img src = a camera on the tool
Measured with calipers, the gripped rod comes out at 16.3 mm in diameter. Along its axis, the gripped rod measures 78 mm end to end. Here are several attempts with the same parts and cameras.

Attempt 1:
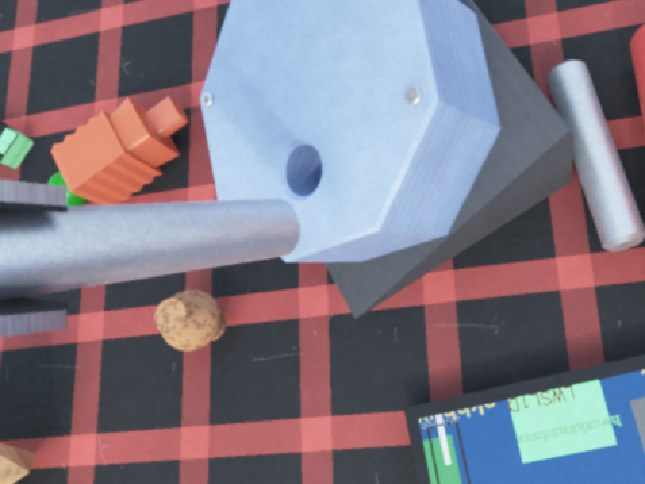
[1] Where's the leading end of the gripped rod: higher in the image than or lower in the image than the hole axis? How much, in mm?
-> Lower, 17.9 mm

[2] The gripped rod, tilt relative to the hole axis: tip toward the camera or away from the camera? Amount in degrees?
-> Away, 1°

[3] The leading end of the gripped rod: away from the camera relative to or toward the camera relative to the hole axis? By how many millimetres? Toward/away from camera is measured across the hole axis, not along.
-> Toward, 20.0 mm
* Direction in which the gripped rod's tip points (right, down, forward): [0.52, -0.16, 0.84]

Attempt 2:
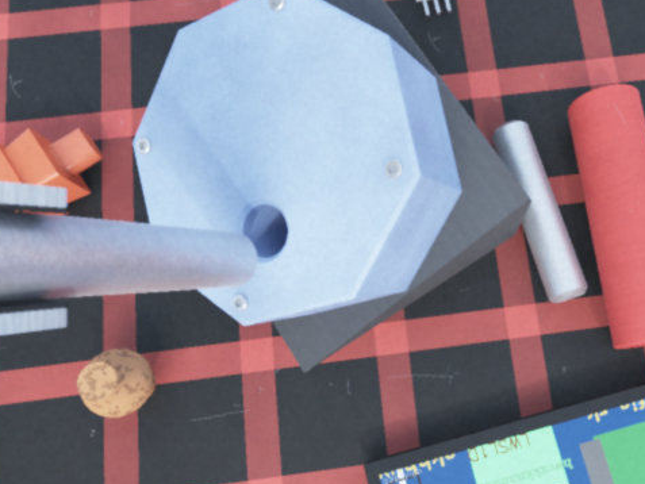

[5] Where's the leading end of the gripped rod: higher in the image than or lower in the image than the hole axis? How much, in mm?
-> Lower, 9.1 mm

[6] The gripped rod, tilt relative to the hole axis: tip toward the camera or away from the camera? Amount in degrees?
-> Away, 5°

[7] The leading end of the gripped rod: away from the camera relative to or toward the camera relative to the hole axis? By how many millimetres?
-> Toward, 0.6 mm
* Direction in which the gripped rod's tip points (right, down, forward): [0.25, -0.03, 0.97]
